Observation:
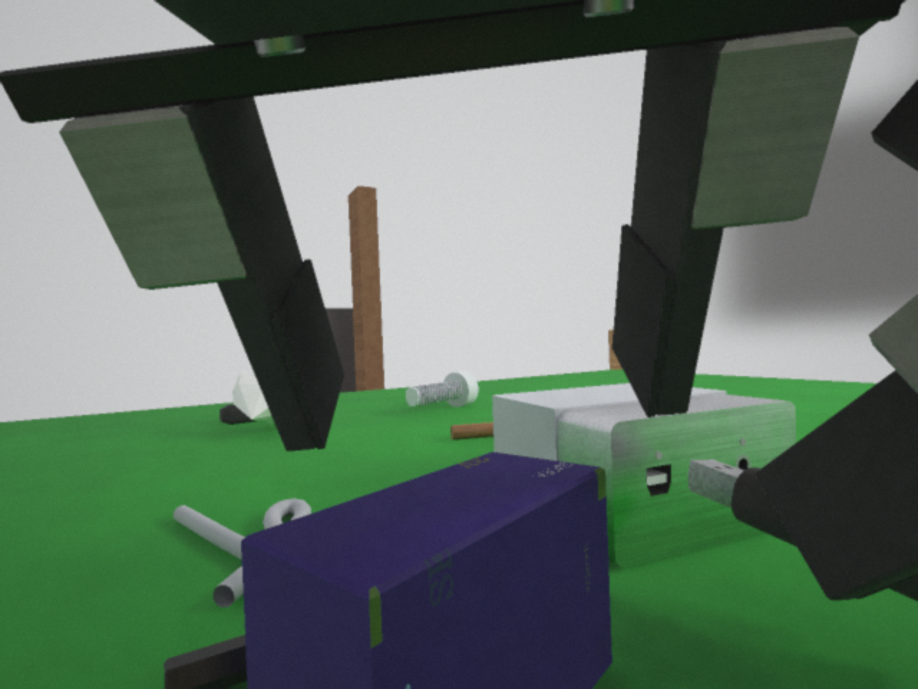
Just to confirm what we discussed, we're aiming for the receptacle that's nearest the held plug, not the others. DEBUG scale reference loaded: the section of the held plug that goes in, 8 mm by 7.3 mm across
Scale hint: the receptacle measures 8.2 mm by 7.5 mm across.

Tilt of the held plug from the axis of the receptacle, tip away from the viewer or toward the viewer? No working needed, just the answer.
toward
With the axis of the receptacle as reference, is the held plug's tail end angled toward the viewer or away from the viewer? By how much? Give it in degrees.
7 deg away
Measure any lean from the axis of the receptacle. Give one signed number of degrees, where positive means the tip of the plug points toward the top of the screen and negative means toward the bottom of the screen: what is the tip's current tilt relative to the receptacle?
5
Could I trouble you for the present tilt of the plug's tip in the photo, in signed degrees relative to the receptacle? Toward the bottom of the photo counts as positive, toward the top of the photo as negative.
-5°
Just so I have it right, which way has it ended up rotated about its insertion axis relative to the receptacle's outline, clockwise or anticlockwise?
Clockwise
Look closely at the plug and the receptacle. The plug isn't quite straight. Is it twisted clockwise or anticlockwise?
clockwise
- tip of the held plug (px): (698,474)
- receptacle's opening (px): (659,480)
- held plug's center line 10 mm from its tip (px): (738,490)
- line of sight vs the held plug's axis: 55 deg
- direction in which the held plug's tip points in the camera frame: [-0.44, -0.11, 0.89]
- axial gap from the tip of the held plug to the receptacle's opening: 11.9 mm
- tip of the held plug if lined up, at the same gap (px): (696,492)
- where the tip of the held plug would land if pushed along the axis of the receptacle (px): (661,463)
